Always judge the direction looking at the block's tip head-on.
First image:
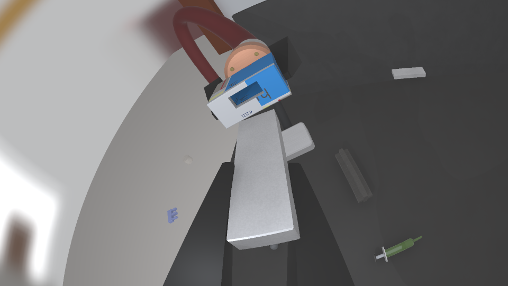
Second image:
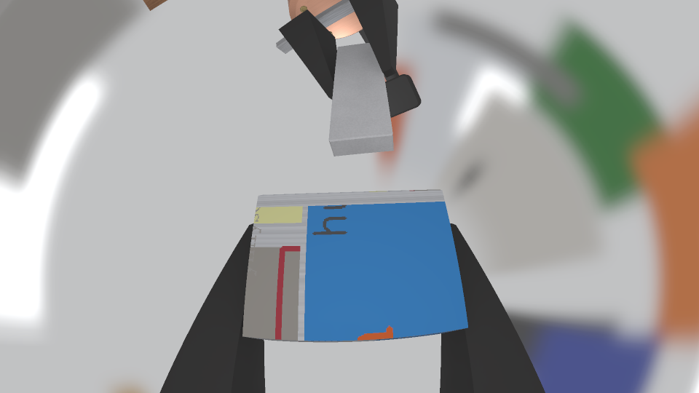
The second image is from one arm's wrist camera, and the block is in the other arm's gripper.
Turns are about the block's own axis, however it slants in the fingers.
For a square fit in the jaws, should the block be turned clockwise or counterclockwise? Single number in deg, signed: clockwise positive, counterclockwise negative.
-23
